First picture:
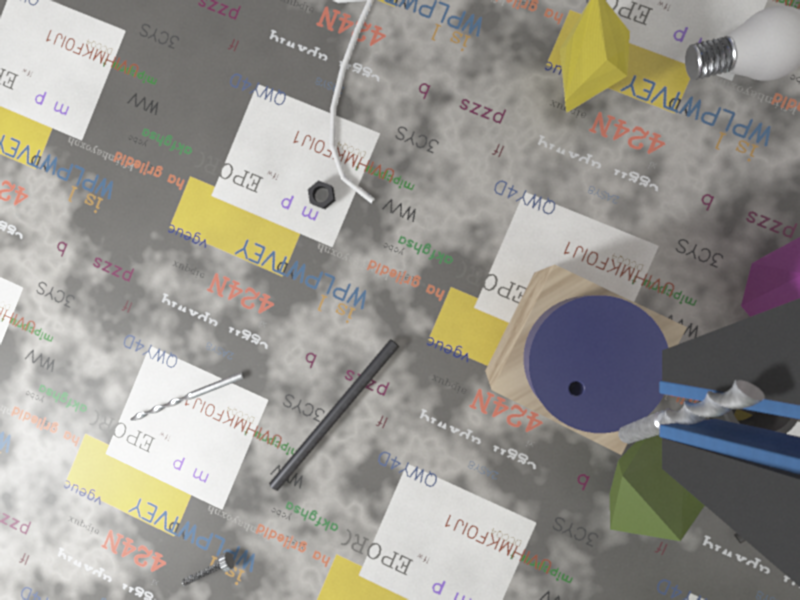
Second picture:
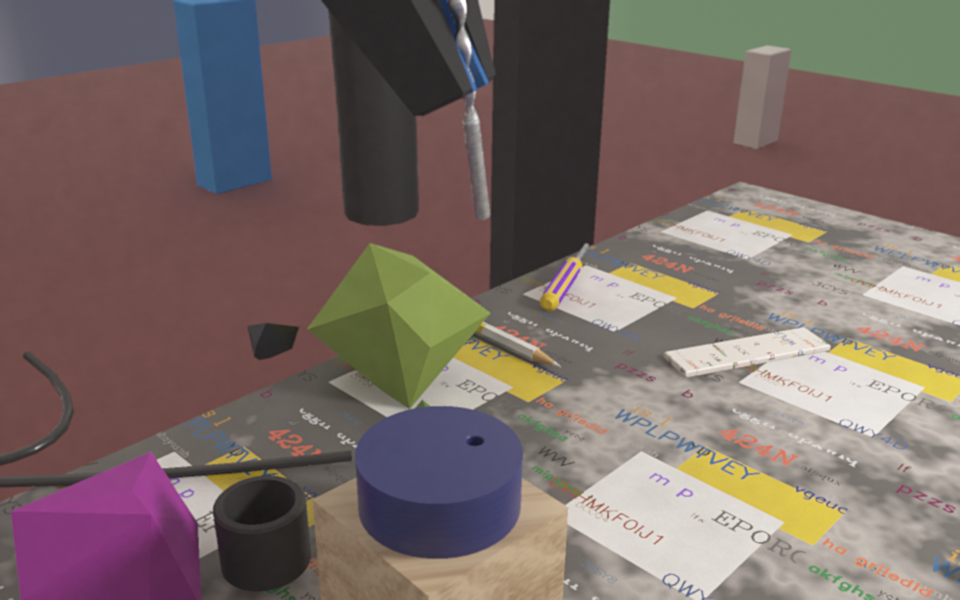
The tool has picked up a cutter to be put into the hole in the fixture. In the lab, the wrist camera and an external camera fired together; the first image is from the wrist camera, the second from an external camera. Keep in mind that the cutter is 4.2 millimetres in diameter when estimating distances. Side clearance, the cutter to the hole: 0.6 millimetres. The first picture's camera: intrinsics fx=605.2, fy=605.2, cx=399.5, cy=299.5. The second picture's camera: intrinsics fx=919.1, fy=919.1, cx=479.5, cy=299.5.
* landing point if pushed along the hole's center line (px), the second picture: [479, 440]
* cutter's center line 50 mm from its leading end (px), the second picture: [461, 48]
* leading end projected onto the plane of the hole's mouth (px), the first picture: [572, 390]
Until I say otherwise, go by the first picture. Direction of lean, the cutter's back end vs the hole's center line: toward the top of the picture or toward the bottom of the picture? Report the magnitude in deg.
up, 18°
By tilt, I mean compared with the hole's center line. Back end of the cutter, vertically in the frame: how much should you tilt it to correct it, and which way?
18°, down
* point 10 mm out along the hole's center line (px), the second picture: [475, 413]
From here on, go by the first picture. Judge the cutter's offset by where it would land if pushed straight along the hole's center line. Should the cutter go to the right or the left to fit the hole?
It should go to the right.
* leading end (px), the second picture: [482, 216]
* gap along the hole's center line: 73 mm
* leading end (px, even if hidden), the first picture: [626, 434]
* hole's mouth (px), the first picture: [576, 388]
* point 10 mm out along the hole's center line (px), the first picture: [581, 392]
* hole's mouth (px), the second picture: [474, 440]
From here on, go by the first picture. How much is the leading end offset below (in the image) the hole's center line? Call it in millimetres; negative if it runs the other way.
1
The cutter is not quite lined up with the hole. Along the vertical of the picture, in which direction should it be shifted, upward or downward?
Upward
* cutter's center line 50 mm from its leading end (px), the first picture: [703, 407]
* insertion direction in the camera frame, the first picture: [0.10, 0.00, 0.99]
